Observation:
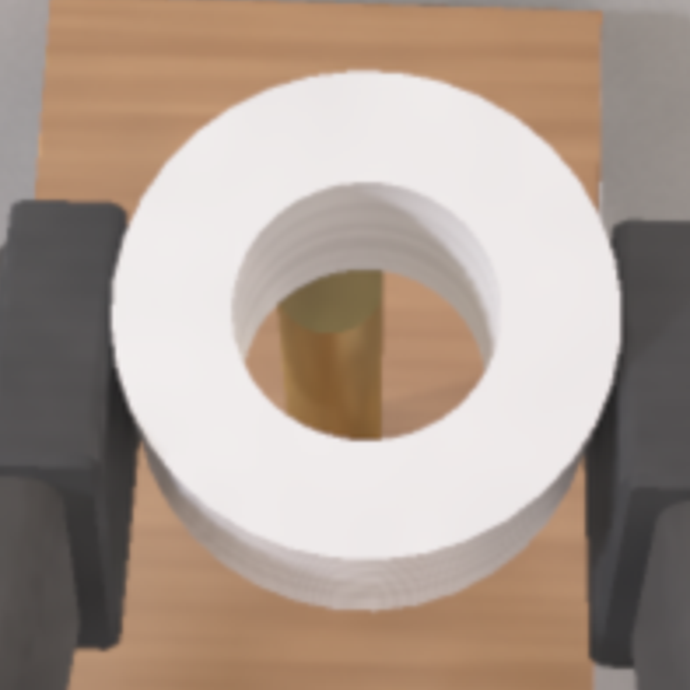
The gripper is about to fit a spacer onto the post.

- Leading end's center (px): [363, 385]
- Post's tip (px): [329, 282]
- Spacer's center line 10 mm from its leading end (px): [365, 335]
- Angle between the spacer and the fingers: 68 deg
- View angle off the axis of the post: 22 deg
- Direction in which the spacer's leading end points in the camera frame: [0.00, 0.21, 0.98]
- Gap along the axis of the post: 2.9 mm
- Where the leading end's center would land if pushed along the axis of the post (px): [363, 402]
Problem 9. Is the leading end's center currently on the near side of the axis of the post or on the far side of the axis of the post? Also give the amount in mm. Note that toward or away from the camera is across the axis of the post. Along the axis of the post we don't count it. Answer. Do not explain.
Near side, 7.7 mm
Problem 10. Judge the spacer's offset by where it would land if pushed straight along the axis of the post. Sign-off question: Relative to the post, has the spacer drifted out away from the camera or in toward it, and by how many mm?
In toward the camera, 7.7 mm
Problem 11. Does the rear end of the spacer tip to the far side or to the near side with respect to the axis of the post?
Near side
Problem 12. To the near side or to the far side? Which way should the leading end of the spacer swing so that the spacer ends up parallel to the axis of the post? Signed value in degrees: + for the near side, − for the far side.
+4
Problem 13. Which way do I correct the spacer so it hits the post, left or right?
left
